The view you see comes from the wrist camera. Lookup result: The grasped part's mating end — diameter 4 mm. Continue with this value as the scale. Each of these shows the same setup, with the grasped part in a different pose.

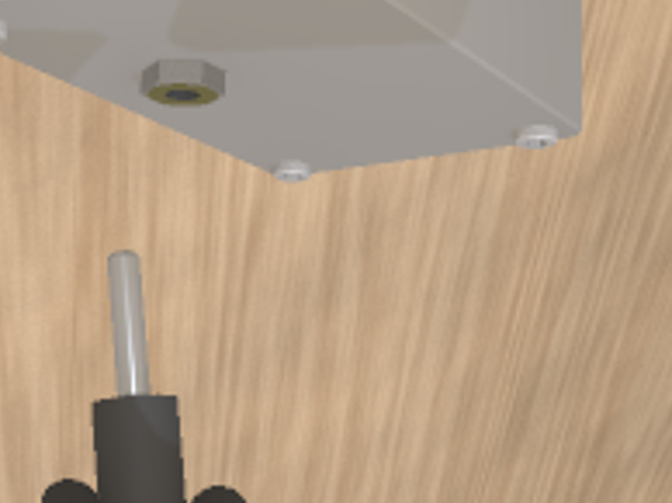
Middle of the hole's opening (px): (182, 94)
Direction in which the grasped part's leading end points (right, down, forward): [-0.07, -0.98, 0.17]
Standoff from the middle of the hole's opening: 22.6 mm

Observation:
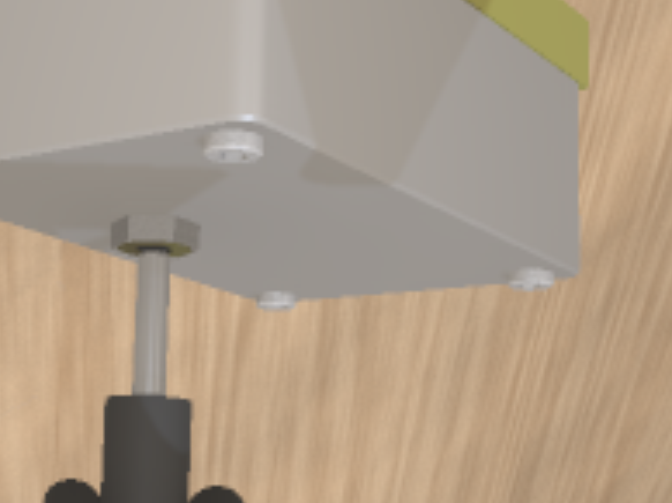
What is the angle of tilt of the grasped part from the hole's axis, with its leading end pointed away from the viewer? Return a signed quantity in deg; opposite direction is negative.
0
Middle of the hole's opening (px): (154, 249)
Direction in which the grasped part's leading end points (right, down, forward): [0.05, -0.98, 0.17]
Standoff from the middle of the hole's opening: 0.4 mm

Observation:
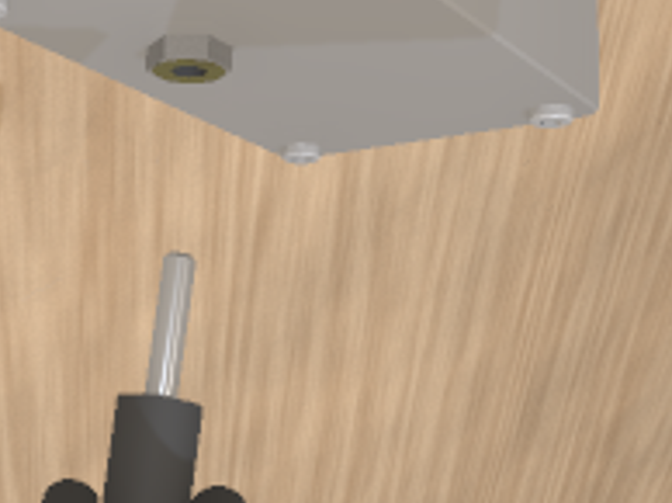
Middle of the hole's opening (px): (188, 71)
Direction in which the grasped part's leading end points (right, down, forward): [0.15, -0.98, 0.17]
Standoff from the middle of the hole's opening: 23.9 mm

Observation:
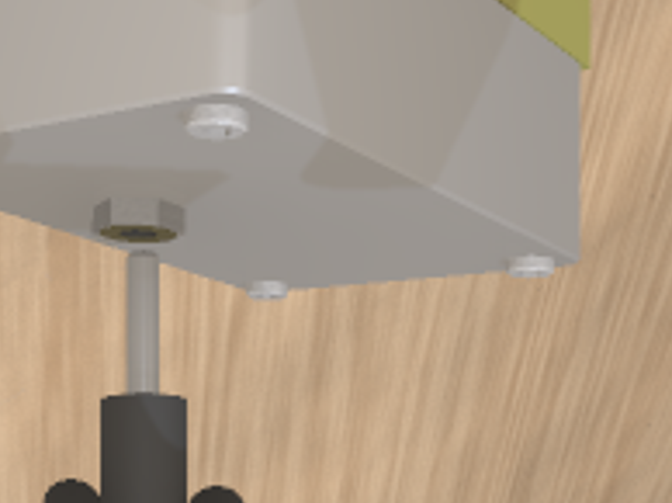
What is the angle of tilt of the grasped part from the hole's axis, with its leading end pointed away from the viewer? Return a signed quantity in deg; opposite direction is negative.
+2
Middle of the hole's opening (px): (138, 233)
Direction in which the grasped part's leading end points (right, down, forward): [0.01, -0.98, 0.20]
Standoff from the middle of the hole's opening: 0.4 mm

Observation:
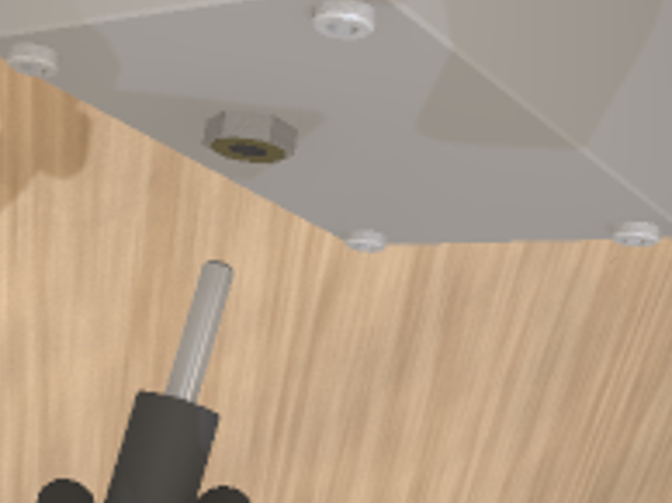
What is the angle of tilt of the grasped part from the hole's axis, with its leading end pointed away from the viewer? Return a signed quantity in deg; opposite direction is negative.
+1
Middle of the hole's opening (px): (248, 150)
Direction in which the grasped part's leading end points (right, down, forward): [0.29, -0.94, 0.18]
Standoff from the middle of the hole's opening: 12.0 mm

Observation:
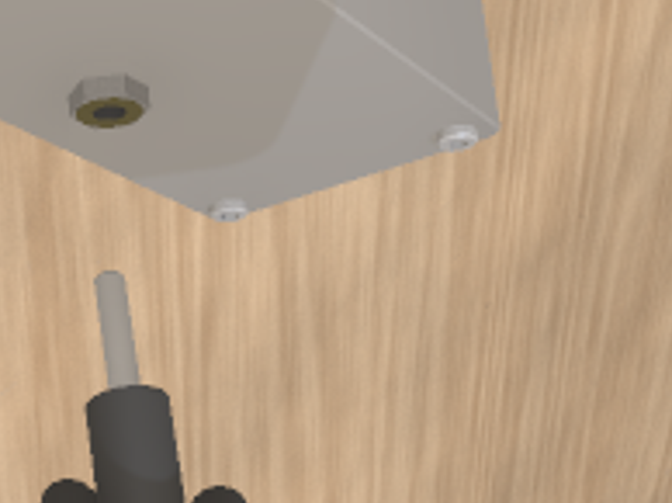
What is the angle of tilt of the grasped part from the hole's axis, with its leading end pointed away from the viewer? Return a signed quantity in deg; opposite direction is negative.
+10
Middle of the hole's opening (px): (109, 112)
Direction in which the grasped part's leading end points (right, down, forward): [-0.11, -0.88, 0.47]
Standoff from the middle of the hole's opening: 23.1 mm

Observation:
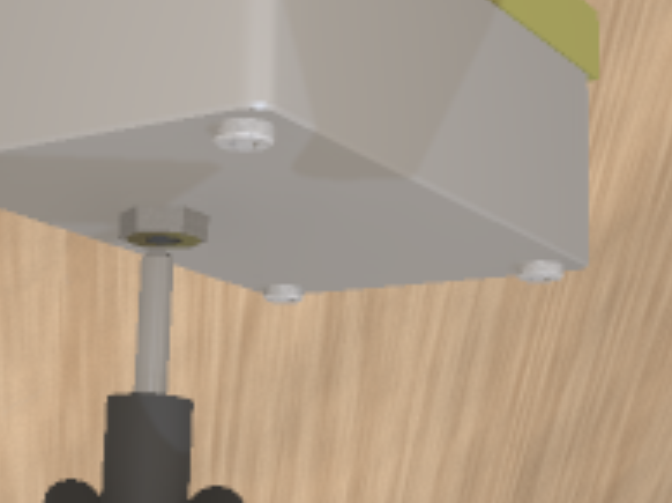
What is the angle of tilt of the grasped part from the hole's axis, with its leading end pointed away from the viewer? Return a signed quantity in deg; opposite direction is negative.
+2
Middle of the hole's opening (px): (163, 240)
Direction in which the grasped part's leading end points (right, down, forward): [0.06, -0.98, 0.21]
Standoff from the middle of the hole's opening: 1.3 mm

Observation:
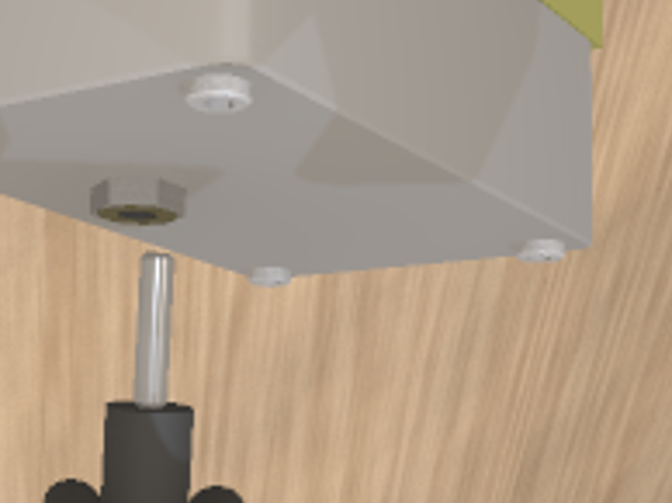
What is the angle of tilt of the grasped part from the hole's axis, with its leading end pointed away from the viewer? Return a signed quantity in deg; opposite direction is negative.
-15
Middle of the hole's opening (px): (137, 215)
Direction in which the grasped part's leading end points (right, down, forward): [0.05, -1.00, -0.08]
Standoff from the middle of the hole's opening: 3.0 mm
